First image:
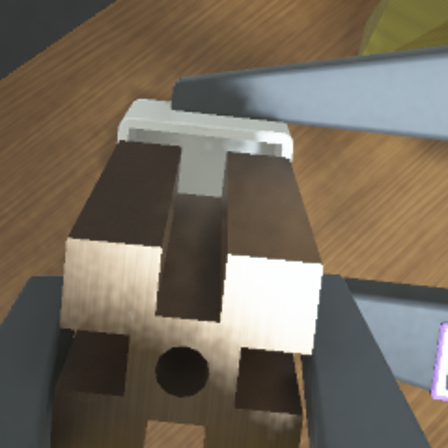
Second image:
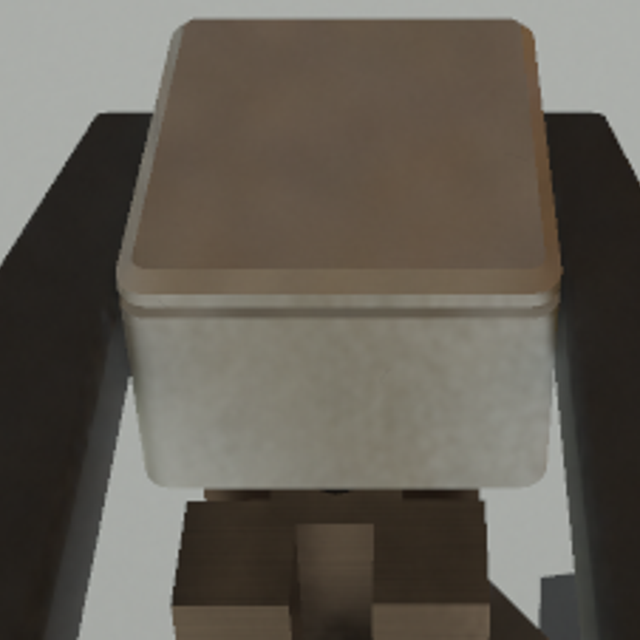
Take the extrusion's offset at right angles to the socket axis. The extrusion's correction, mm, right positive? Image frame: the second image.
2.0 mm
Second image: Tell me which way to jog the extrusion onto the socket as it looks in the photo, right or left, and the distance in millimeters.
Right, 2.0 millimeters
